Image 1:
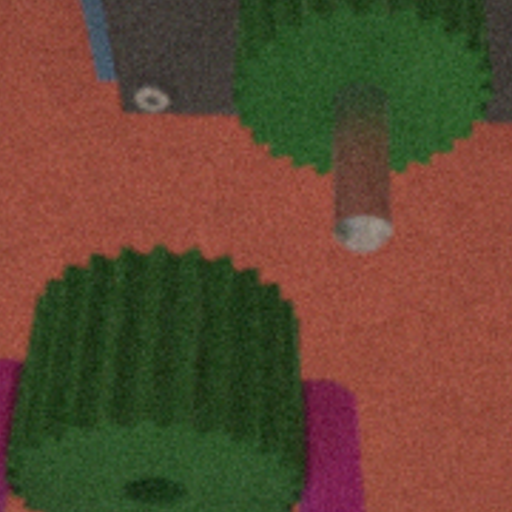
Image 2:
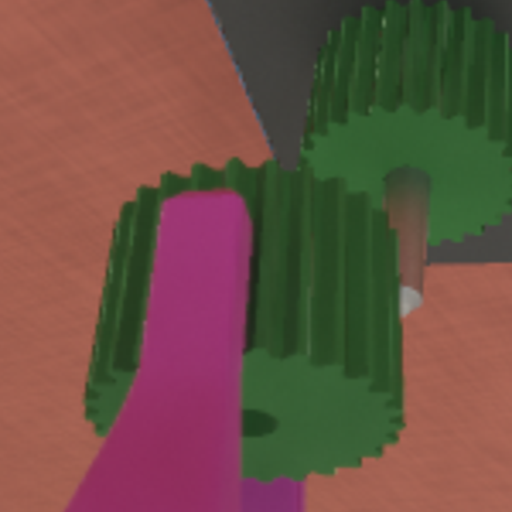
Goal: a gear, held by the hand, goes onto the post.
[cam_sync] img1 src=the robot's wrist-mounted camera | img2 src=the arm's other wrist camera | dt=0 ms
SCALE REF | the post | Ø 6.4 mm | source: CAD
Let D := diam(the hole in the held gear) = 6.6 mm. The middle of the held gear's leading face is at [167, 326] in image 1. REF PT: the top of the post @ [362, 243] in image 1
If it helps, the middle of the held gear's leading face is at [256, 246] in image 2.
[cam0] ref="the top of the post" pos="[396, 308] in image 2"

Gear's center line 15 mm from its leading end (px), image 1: [158, 443]
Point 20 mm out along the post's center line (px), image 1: [365, 415]
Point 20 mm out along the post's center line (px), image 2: [381, 460]
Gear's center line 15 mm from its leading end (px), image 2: [248, 372]
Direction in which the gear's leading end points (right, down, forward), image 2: [0.03, -0.79, 0.61]
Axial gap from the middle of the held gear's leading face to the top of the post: 6 mm
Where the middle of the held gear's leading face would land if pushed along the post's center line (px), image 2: [265, 206]
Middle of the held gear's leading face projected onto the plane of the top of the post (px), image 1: [171, 286]
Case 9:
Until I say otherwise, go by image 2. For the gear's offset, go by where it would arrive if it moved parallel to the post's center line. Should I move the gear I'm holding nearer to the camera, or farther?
I should move it farther.
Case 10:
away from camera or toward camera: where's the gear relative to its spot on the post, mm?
toward camera, 17 mm
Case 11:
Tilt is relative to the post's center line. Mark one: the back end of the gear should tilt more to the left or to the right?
left
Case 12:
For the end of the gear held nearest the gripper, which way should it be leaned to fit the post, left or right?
left
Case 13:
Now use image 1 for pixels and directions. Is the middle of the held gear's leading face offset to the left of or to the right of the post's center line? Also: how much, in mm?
21 mm left
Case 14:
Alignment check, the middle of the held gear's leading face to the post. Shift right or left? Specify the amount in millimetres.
21 mm right
